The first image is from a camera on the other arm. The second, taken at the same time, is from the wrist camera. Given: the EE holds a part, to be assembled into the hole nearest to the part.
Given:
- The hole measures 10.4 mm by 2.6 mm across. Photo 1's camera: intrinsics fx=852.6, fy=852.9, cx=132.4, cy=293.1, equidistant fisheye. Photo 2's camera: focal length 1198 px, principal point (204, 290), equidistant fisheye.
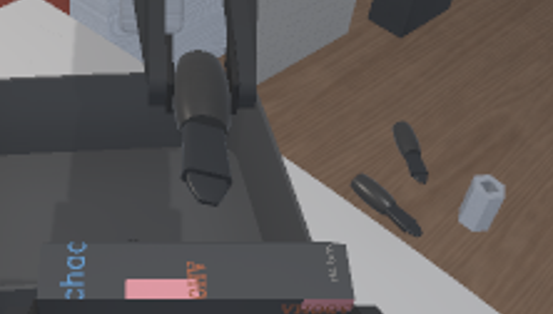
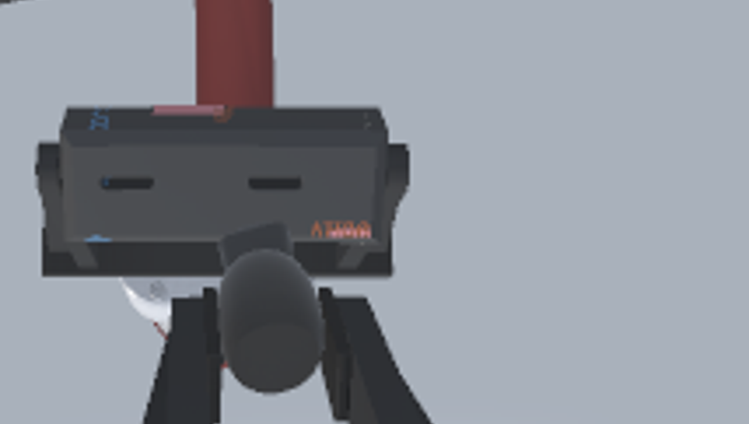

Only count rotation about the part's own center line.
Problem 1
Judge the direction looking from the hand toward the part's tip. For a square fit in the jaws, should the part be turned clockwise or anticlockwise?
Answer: Clockwise
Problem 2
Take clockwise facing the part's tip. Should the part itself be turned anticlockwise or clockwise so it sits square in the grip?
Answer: Anticlockwise
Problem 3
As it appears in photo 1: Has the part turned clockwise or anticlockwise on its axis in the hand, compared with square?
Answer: Clockwise
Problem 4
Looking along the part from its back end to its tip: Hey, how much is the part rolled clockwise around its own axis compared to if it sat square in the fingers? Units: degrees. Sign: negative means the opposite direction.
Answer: -16
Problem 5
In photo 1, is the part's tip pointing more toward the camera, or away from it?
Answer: Toward
